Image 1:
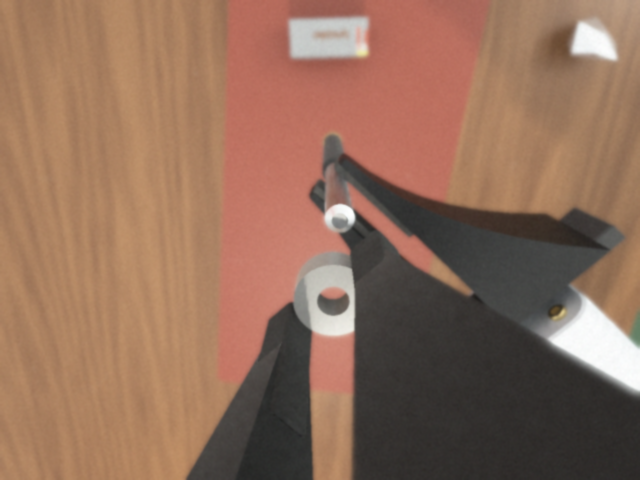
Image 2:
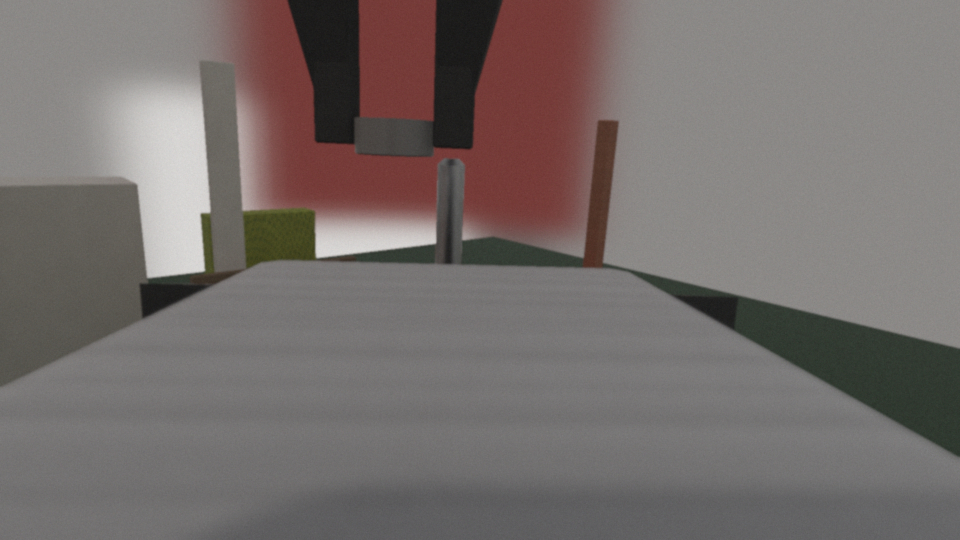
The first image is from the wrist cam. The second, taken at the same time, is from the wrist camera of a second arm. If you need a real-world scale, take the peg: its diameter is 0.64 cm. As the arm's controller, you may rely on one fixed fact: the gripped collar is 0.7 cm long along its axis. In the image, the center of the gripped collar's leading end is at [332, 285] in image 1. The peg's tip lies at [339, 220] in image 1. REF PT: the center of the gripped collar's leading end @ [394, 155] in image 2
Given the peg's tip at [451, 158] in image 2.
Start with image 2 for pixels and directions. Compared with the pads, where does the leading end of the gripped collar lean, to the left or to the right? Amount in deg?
0 degrees

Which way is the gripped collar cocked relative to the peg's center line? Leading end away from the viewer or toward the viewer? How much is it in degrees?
0 degrees

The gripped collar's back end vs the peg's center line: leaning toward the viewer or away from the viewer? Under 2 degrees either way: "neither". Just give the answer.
neither

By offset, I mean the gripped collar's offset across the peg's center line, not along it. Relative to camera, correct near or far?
Far

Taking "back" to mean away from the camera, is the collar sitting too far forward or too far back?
too far forward
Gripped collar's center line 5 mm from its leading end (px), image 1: [333, 296]
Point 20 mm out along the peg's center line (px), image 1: [343, 258]
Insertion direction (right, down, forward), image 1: [0.01, -0.35, 0.94]
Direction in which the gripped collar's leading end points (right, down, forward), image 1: [0.01, -0.35, 0.94]
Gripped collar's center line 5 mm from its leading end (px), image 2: [394, 131]
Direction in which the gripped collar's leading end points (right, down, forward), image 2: [-0.04, 0.97, 0.24]
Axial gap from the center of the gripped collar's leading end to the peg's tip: 0.6 mm
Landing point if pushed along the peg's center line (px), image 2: [394, 157]
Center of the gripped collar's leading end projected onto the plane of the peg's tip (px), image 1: [332, 284]
